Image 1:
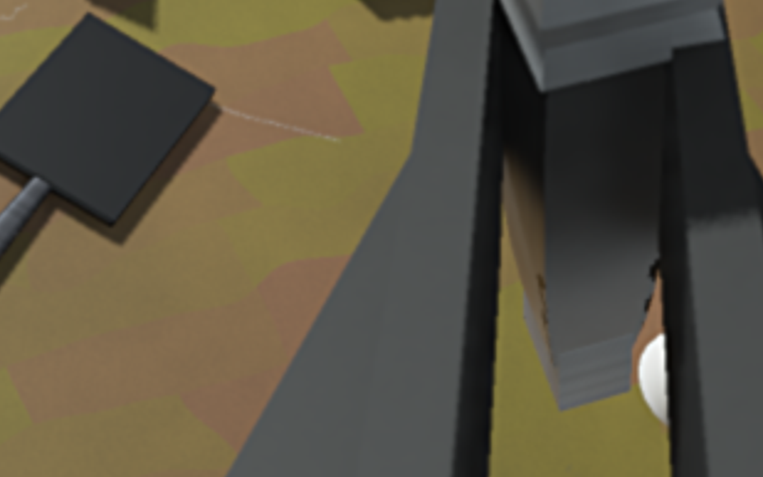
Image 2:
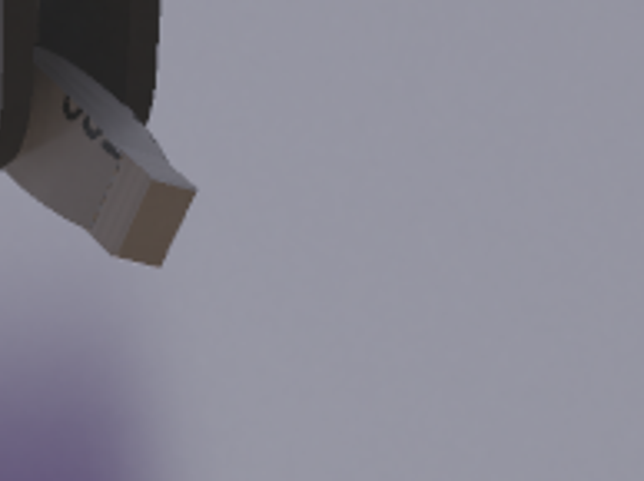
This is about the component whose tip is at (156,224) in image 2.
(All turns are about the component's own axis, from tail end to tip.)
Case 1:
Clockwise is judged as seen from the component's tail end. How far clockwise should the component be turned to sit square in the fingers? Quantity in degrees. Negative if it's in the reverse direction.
19
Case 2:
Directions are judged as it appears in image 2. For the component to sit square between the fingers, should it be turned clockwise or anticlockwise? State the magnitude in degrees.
19° anticlockwise
